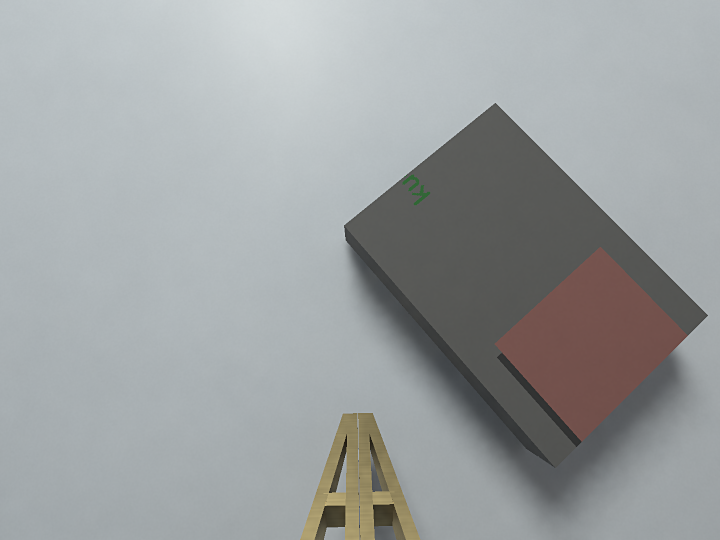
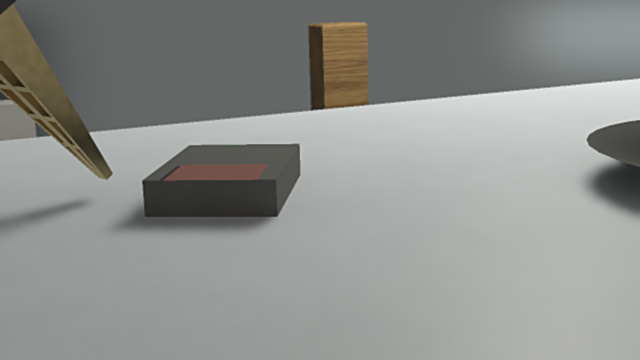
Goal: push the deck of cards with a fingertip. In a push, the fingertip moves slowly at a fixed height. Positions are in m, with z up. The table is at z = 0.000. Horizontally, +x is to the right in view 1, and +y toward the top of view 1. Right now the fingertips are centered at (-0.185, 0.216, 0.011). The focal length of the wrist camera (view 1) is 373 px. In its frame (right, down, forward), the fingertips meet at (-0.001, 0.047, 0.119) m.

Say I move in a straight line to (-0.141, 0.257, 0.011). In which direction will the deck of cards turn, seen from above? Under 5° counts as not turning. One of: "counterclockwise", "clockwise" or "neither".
neither

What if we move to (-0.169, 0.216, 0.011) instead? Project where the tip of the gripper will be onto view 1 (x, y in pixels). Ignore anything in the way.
(408, 419)

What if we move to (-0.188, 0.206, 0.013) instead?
(349, 453)

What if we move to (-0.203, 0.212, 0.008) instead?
(303, 429)
